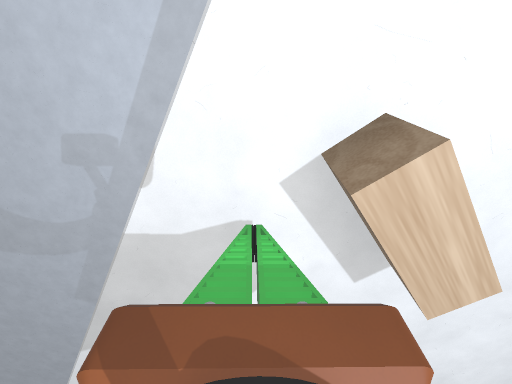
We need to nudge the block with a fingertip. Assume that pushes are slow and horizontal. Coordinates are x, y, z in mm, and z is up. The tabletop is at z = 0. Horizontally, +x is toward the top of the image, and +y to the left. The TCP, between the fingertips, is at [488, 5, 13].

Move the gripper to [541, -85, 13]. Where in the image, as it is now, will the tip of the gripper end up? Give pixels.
[410, 152]

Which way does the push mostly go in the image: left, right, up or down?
right

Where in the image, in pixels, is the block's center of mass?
[407, 219]

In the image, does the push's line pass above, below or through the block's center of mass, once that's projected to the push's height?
Above it

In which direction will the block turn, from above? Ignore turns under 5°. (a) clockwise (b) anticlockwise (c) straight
a
